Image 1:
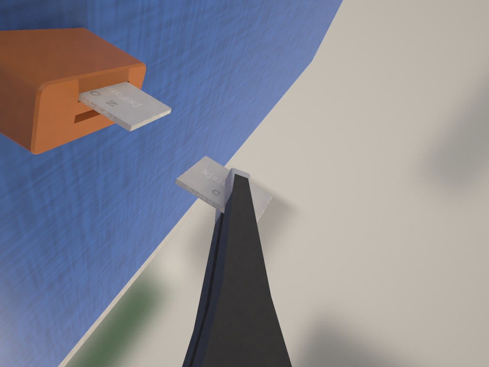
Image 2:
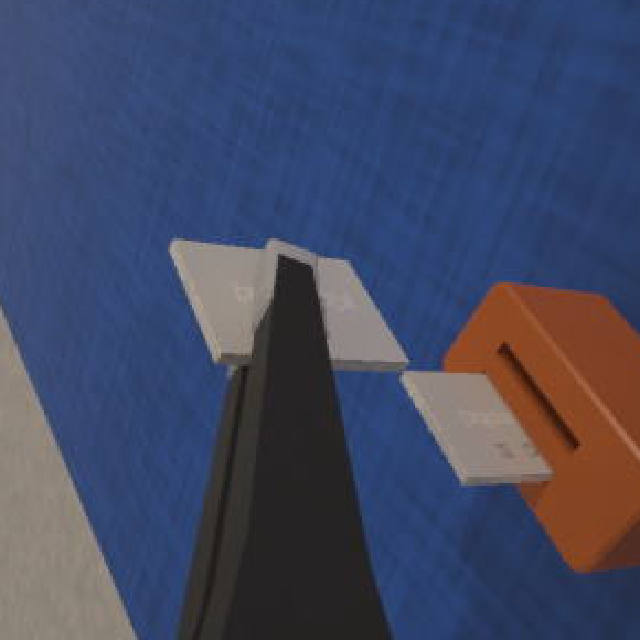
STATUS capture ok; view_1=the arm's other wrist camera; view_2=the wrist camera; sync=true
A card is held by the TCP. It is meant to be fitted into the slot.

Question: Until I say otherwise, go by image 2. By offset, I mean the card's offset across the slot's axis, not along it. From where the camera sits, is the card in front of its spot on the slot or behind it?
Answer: behind

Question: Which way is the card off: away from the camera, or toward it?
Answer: away

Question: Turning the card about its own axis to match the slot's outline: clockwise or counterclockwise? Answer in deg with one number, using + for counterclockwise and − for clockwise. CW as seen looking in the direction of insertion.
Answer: 0.3

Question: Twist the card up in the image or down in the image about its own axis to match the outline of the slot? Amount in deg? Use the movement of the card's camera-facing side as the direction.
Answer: Up, 0.3 degrees

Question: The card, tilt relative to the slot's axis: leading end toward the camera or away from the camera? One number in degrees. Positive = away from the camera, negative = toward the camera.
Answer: 0.0

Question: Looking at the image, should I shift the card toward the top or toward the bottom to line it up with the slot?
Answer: Shift it toward the bottom of the image.
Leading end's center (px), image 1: [191, 168]
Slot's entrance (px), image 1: [101, 110]
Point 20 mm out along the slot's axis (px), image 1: [148, 139]
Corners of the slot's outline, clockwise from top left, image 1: [75, 115], [124, 99], [122, 106], [73, 123]
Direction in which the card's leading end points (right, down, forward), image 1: [-0.85, -0.52, 0.07]
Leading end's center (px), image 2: [374, 313]
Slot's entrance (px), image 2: [535, 395]
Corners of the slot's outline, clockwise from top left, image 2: [504, 340], [580, 444], [570, 456], [495, 352]
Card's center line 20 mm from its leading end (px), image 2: [266, 304]
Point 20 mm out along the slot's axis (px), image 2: [451, 393]
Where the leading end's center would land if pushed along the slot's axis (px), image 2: [529, 327]
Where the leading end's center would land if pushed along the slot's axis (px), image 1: [114, 121]

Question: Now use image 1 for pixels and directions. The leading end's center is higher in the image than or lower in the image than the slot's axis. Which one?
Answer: Lower
